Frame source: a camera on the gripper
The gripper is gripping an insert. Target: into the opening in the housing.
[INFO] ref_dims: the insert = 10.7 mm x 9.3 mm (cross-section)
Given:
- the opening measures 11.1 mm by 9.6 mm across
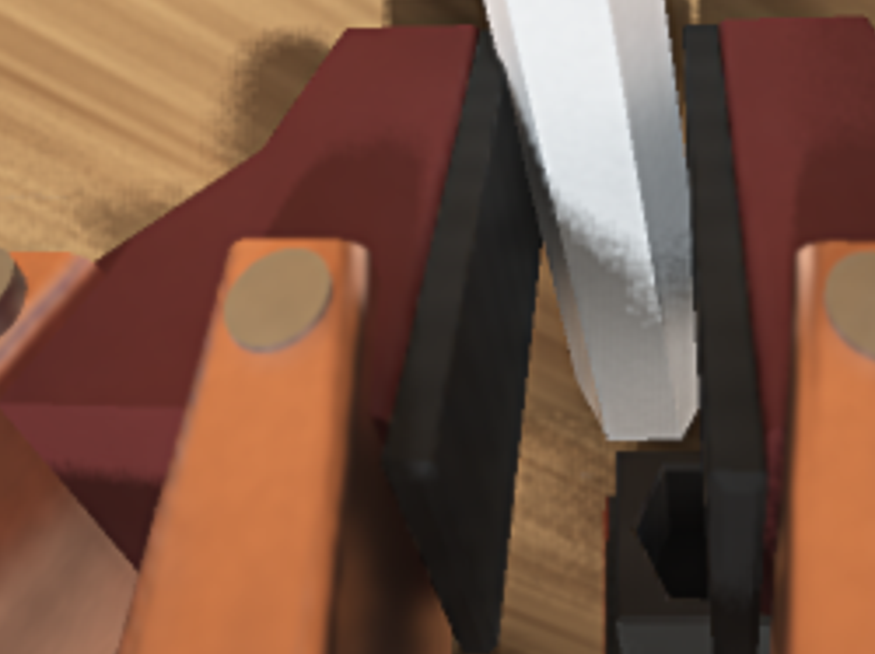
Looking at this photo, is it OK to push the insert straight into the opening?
Not yet. Swing the insert's tail end 3.0° right and 4.5° toward the camera, pivoting on its tip. Shift the insert 3 mm right and 2 mm toward the camera. Then push it straight in.

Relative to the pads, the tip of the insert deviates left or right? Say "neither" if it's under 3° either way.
Right

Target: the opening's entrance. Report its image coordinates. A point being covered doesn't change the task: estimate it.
(698, 528)

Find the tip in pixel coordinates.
(644, 377)

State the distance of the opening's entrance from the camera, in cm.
9.5 cm

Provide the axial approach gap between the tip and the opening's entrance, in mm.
21 mm

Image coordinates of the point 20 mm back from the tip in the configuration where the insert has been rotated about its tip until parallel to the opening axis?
(625, 207)

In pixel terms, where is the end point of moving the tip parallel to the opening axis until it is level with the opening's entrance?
(659, 506)
